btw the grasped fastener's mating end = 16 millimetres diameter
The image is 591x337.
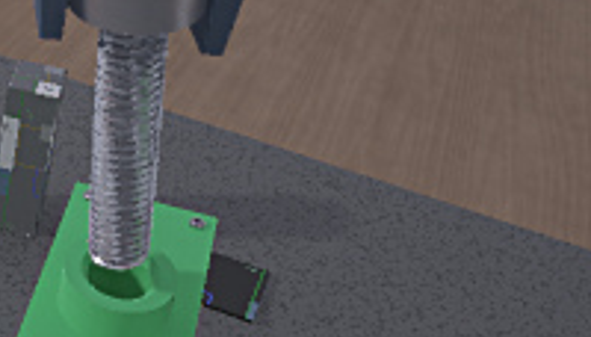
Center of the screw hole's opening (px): (121,271)
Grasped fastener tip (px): (118,250)
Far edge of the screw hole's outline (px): (125,250)
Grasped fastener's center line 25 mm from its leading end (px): (123,172)
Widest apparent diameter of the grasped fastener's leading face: 57 px
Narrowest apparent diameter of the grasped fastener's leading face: 38 px
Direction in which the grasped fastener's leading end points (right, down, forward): [0.00, 0.83, 0.56]
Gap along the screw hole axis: 7.0 mm
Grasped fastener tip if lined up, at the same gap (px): (125,250)
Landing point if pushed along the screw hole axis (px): (113,270)
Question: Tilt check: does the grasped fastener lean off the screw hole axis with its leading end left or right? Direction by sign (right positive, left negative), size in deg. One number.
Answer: 6
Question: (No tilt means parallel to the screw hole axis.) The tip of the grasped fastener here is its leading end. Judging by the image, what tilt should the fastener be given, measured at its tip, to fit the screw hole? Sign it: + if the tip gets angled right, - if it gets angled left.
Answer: -6°
